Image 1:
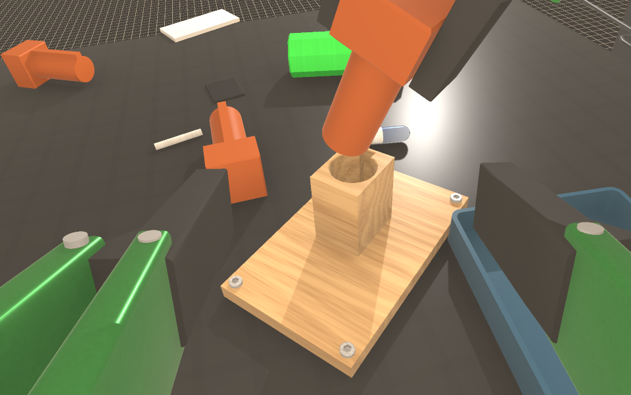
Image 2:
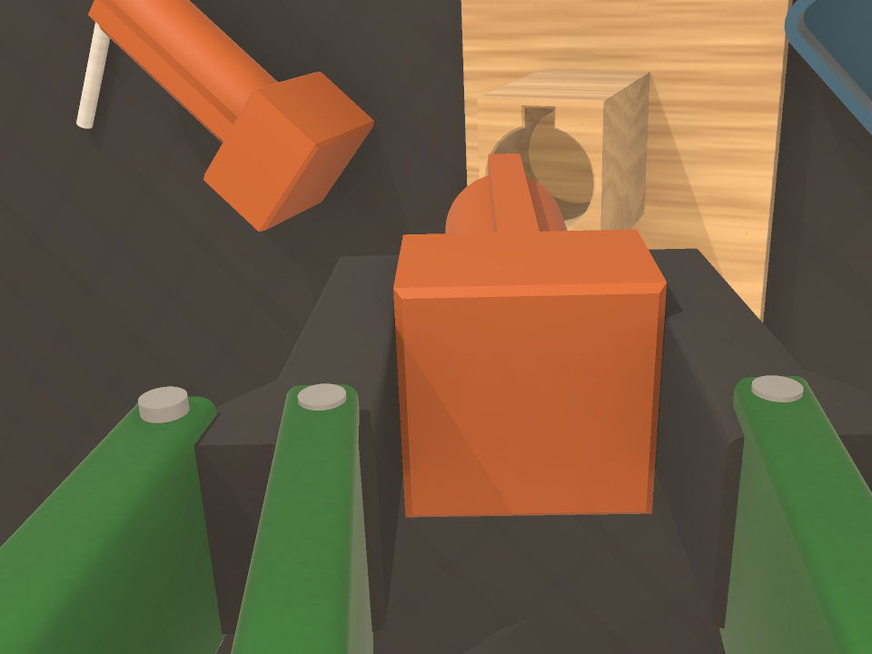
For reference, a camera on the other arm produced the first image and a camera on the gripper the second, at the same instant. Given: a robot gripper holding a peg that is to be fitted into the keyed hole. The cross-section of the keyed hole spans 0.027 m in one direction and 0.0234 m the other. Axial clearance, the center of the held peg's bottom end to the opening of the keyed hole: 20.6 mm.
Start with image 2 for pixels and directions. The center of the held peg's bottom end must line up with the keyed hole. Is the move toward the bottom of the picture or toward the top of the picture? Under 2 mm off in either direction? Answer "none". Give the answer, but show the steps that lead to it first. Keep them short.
Tip at (504, 230), keyed hole at (538, 182)
Gap along the axis ≈ 20.6 mm
Pushed straight in, it lands at (538, 203)
Its miss has a component of 21.4 px toward the bottom of the picture
Scale that way ≈ 4.6 px/mm
Offset = 21.4 / 4.6 = 4.7 mm
So: up
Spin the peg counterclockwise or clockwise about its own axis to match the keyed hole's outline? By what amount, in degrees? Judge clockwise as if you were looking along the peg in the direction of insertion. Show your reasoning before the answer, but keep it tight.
Across its tip, its midline runs from (445, 232) to (562, 229)
Matched to the keyed hole, that would run from (445, 232) to (562, 228)
So it's rolled about 1° clockwise
So: counterclockwise, 1°
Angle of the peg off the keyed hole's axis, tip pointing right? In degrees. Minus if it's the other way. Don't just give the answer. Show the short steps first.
Tip at (504, 230)
50 mm back along its center line: (518, 333)
If it were straight, that would be at (387, 324)
The difference has a component of 122.2 px right
At about 6.29 px/mm, that's 122.2 / 6.29 = 19.4 mm
Its back end leans asin(19.4 / 50) = 23° that way, so its tip points left
So: -23
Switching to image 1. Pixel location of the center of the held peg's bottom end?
(346, 136)
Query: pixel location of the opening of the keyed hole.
(352, 166)
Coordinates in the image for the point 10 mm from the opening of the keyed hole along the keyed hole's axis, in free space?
(352, 150)
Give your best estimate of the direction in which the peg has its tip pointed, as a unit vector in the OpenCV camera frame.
[-0.24, 0.54, 0.80]
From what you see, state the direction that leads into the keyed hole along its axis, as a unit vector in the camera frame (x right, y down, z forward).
[0.07, 0.74, 0.66]
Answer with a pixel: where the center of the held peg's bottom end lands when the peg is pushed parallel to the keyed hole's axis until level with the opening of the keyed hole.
(347, 171)
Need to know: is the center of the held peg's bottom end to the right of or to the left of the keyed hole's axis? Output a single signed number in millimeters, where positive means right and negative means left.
-2.7
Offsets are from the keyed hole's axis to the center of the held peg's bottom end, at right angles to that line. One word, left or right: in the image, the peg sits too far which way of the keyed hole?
left
